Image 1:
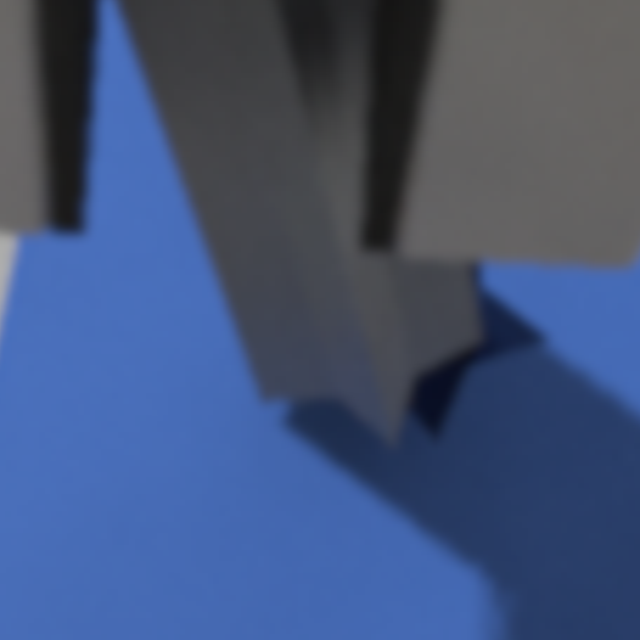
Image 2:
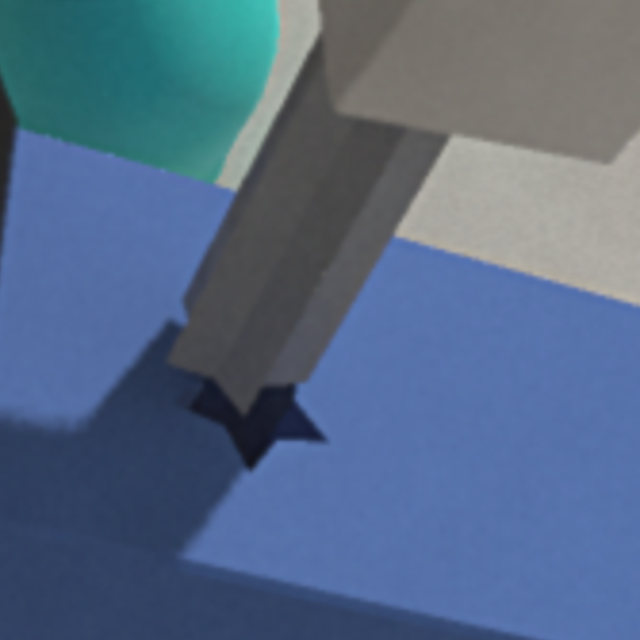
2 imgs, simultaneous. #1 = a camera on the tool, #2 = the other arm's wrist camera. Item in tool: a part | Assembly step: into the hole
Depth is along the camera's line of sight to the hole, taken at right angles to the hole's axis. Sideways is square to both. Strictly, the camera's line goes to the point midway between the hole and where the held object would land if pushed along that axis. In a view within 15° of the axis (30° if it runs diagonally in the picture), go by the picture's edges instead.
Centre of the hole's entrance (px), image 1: x=417, y=316
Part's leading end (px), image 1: x=361, y=337
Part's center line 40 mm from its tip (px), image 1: x=278, y=26
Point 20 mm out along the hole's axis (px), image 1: x=425, y=178
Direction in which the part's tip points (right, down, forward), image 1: [0.16, 0.30, 0.94]
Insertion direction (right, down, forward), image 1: [0.07, 0.29, 0.95]
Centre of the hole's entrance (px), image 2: x=251, y=400
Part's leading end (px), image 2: x=233, y=354
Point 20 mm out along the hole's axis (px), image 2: x=352, y=248
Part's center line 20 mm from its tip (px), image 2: x=329, y=178
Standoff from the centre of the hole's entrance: 1.9 mm
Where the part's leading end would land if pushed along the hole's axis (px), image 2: x=224, y=368
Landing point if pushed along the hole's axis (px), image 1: x=361, y=349
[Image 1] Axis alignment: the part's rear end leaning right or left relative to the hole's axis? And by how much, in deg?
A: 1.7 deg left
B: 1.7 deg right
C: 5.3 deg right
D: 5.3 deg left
D
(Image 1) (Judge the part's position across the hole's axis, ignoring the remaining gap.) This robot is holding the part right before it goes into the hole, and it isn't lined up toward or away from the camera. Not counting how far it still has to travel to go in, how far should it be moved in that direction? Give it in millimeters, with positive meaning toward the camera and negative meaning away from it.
-1.9 mm
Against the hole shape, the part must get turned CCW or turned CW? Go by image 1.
CW
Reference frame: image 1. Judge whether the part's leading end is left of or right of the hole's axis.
Left
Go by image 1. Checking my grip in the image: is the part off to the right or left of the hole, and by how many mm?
Left, 2.8 mm
